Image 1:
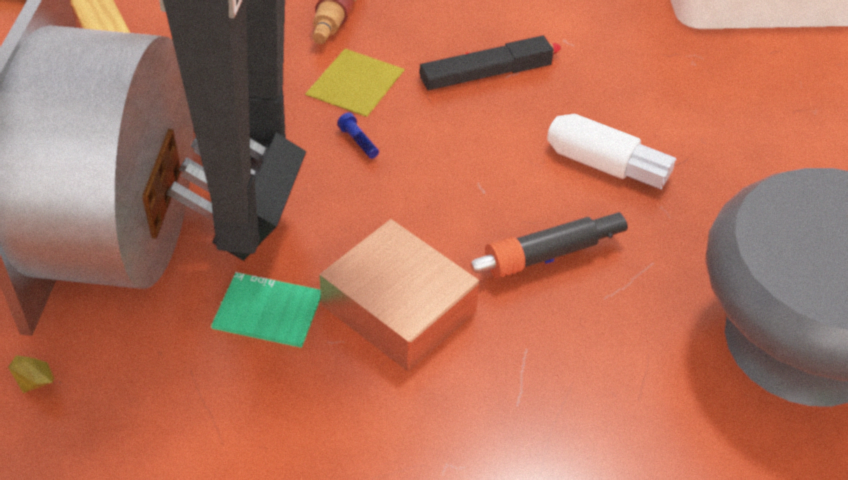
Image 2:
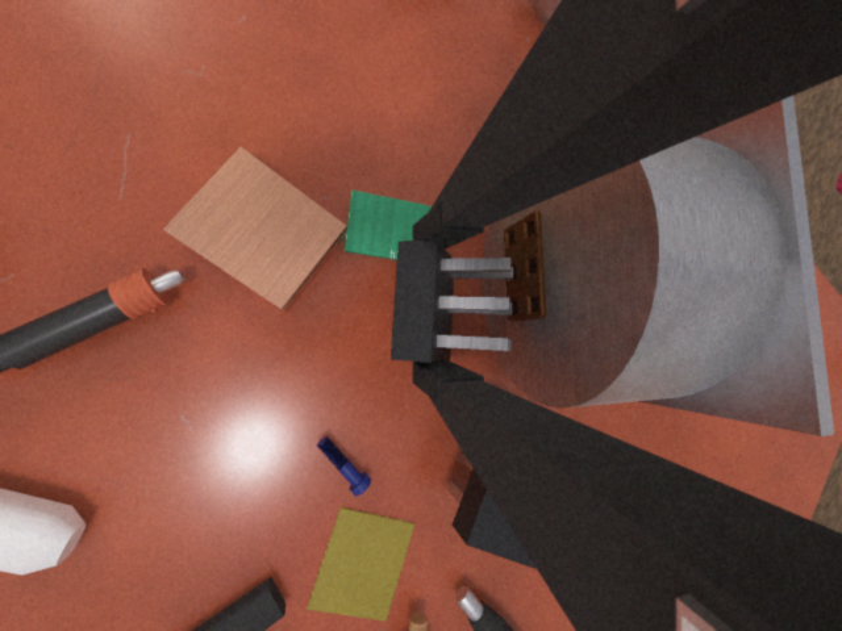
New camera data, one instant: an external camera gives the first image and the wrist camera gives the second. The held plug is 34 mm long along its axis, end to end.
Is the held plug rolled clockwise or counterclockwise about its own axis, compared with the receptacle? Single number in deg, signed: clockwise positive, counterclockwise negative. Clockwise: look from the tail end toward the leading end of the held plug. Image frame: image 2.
-1

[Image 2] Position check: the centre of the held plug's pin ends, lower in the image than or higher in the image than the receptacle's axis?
lower

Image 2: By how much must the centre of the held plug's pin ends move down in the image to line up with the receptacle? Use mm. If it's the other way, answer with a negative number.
-12.0

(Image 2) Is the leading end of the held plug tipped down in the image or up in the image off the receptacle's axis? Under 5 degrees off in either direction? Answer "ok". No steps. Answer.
ok

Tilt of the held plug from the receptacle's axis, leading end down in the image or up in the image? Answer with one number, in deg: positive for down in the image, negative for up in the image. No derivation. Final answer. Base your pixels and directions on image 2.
0

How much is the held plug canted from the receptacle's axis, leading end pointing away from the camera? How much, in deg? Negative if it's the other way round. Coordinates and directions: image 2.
-33

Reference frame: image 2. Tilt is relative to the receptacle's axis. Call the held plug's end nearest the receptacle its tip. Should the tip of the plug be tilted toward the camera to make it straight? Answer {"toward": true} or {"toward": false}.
{"toward": false}

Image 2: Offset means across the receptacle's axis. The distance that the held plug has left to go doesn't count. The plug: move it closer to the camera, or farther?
Farther

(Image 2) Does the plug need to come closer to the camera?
No.

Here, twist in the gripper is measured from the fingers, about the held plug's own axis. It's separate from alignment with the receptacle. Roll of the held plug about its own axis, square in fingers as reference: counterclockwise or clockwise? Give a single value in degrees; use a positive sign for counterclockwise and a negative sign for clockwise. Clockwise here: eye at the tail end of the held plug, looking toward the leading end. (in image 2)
7
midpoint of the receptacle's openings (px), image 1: [165, 183]
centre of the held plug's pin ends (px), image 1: [189, 154]
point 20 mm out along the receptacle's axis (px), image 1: [223, 189]
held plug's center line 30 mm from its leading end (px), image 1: [265, 199]
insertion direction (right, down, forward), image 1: [-0.99, -0.10, 0.06]
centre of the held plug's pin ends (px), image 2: [510, 306]
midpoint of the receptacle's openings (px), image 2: [520, 269]
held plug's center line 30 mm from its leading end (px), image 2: [419, 304]
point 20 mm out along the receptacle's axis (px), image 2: [464, 267]
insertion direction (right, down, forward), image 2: [0.96, 0.00, 0.29]
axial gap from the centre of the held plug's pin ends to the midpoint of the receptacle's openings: 5.6 mm
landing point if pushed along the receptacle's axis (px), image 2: [526, 306]
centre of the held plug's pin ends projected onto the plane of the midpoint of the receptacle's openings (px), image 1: [173, 152]

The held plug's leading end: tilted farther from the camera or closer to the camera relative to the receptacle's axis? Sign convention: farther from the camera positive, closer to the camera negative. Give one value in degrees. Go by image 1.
-22

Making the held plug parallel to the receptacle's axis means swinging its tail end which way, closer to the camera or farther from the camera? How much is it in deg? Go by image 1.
closer, 22 degrees

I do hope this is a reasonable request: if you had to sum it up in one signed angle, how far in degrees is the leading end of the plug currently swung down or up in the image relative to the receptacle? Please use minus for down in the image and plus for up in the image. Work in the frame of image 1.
+26°
